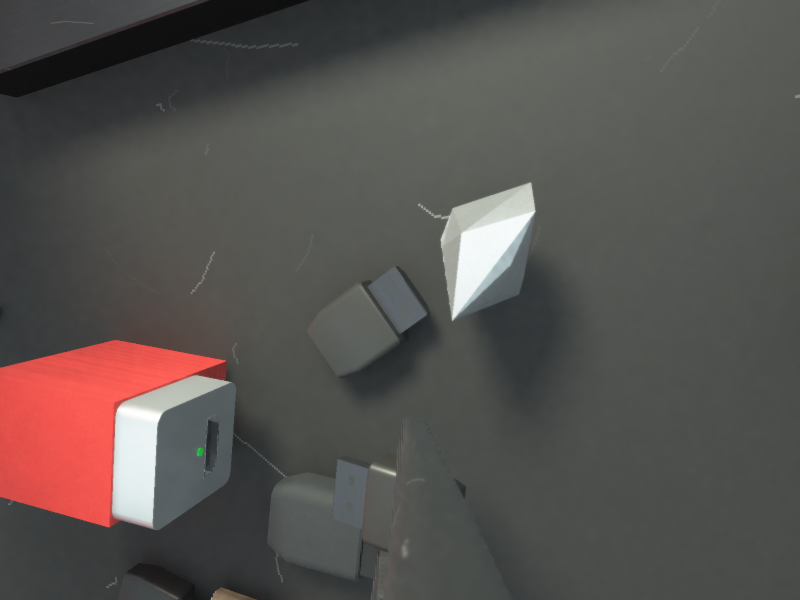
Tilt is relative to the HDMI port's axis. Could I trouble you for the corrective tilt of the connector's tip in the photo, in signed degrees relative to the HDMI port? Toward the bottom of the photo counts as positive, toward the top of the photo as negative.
+5°
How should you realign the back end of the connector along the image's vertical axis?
Tilt it up
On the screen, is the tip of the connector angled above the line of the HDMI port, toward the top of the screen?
Yes
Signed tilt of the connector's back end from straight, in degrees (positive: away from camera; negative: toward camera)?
-10°
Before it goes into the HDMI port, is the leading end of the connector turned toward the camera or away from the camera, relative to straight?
away
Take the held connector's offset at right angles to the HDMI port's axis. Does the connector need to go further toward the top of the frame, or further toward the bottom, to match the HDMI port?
Further toward the top
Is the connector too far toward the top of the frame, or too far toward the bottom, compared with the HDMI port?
Too far toward the bottom
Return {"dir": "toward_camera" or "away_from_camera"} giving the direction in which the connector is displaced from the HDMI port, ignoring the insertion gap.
{"dir": "toward_camera"}
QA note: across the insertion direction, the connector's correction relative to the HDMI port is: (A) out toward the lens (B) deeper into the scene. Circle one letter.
B
